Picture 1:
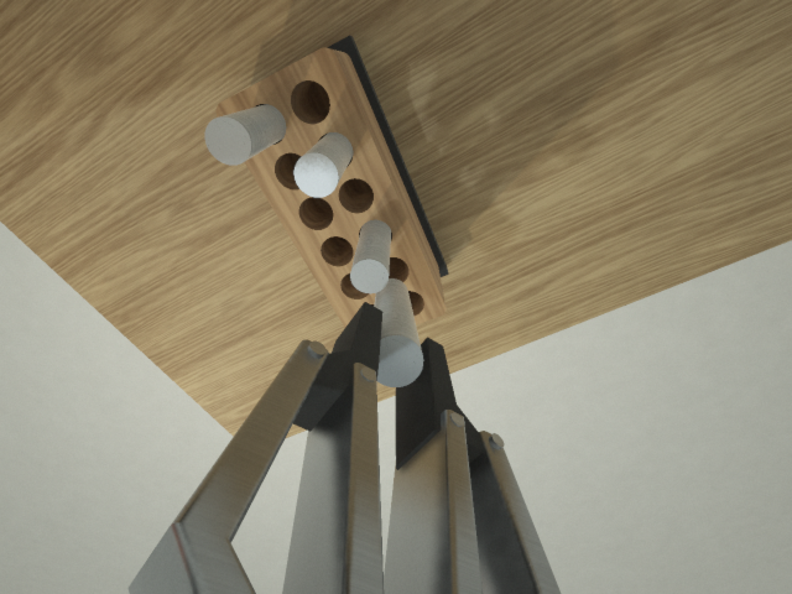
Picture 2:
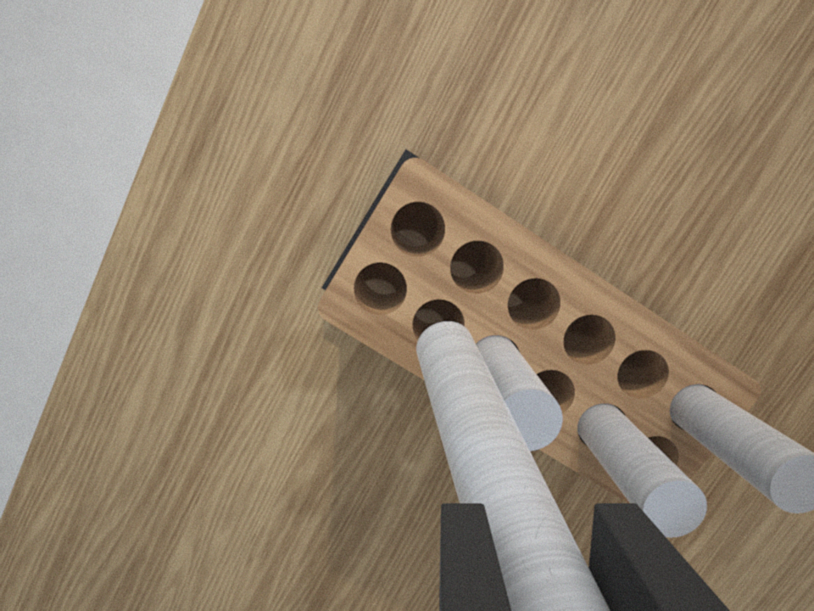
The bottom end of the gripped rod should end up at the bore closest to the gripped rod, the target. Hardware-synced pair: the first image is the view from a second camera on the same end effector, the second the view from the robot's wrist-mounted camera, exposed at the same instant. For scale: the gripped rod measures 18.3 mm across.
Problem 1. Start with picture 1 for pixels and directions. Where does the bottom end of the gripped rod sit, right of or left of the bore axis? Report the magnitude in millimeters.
left, 0.1 mm

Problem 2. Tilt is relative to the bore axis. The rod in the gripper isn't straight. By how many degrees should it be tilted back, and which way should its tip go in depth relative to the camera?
16.4°, tip toward the camera

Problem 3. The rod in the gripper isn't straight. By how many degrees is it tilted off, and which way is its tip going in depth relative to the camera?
16.4°, tip away from the camera

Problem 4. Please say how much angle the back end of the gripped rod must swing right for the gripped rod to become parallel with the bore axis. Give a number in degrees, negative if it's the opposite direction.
-1.2
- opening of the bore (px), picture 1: [393, 271]
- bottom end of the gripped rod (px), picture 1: [392, 294]
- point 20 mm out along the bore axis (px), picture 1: [392, 287]
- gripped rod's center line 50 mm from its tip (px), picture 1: [393, 321]
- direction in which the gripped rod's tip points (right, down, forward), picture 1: [-0.02, -0.24, 0.97]
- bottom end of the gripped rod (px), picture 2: [444, 346]
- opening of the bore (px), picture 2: [438, 324]
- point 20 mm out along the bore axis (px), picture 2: [442, 339]
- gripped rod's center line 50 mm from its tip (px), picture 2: [489, 461]
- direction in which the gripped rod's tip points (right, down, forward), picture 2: [-0.13, -0.45, 0.88]
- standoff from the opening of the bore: 28.3 mm
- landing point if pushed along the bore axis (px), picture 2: [438, 324]
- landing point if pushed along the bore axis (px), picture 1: [393, 271]

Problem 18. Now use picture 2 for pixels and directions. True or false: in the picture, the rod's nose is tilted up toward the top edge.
True

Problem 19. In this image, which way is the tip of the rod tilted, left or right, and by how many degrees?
Left, 7.5 degrees

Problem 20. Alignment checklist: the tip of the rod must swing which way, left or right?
right
